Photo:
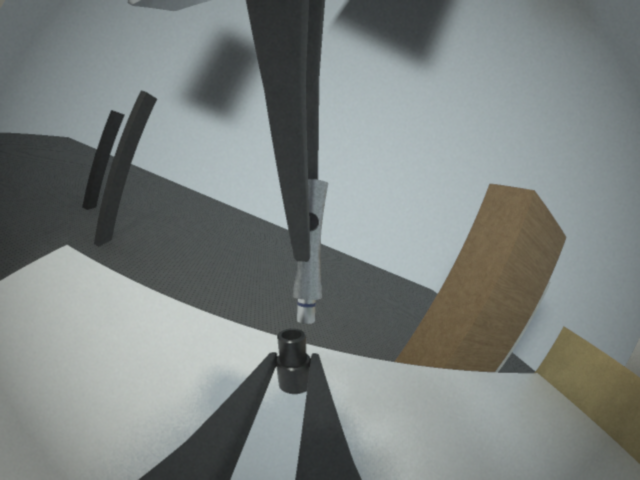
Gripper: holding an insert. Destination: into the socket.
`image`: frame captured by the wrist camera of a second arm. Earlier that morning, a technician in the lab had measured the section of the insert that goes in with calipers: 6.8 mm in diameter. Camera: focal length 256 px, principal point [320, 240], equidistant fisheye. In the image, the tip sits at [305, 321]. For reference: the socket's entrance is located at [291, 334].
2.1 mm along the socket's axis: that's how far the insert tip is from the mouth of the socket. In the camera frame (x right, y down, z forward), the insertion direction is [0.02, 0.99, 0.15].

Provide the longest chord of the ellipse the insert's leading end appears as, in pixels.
18
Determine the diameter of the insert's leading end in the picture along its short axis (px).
6
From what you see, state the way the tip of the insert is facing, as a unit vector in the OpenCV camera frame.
[-0.06, 1.00, 0.01]
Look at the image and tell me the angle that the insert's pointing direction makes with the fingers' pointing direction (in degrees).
39
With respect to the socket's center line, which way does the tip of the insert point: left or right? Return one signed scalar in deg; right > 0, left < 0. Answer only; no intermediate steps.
-5
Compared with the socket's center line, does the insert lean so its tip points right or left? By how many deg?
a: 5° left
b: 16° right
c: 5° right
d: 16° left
a
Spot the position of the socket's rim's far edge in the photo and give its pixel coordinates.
[291, 329]
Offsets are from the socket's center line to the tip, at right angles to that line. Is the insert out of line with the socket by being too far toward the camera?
No
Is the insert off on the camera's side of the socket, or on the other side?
the other side
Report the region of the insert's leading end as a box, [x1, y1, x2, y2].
[296, 318, 314, 323]
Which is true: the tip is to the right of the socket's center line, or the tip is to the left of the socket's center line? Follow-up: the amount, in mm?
5.6 mm right
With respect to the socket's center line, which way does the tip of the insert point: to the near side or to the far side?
near side
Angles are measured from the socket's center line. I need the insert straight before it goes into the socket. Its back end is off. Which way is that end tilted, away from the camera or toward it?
Away from the camera.
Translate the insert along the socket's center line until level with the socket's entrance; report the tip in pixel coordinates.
[306, 325]
